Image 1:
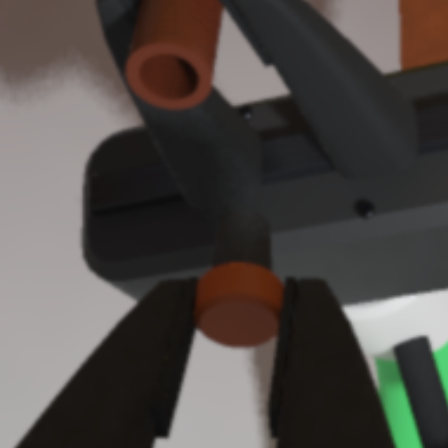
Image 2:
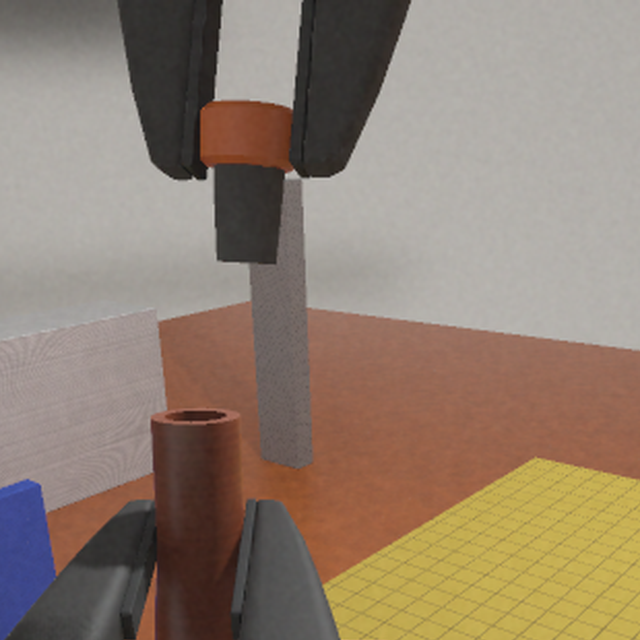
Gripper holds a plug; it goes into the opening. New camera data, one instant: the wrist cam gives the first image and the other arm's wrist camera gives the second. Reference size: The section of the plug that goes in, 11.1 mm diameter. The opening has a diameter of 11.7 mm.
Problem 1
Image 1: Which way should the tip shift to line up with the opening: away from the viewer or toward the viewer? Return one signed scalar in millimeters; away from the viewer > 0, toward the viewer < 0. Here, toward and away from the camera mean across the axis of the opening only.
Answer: -8.7

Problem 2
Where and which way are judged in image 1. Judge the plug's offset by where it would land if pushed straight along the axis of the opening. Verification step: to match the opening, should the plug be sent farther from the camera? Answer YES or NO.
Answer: NO

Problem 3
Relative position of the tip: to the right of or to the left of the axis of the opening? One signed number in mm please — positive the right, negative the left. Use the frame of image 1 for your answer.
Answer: 18.3
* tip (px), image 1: (244,227)
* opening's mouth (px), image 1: (169,77)
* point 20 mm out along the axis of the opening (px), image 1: (155,149)
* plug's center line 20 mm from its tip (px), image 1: (239,311)
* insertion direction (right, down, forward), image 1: [0.01, -0.78, 0.62]
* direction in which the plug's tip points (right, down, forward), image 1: [-0.03, -0.76, 0.65]
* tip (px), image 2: (246,262)
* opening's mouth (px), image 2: (195,415)
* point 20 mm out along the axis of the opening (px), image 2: (191,307)
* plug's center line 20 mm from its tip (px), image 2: (250,130)
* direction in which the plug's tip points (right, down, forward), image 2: [-0.05, 0.97, 0.25]
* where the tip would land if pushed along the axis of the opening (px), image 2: (250,433)
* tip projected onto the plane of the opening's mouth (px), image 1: (255,124)
